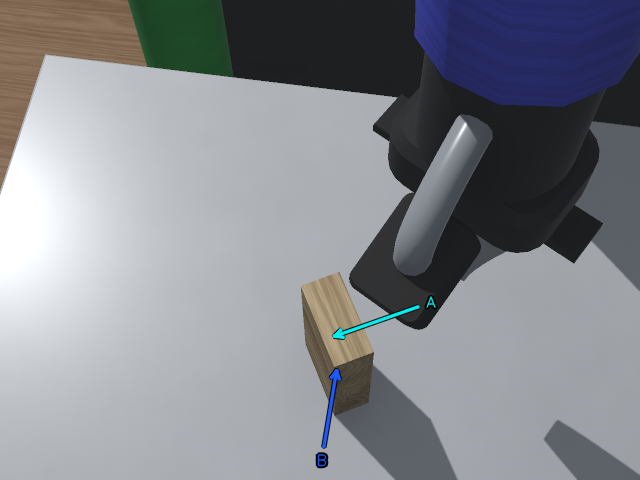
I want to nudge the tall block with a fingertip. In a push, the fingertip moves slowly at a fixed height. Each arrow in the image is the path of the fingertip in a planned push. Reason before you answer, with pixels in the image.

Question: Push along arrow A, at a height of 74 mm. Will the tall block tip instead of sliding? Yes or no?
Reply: Center of mass: [336, 347]
Path: [417, 306] to [334, 336]
The push is 74 mm up, and the edge of the base is 11 mm past the center of mass.
Tipping takes table friction over about 0.1, and most tables have more.
Answer: Yes
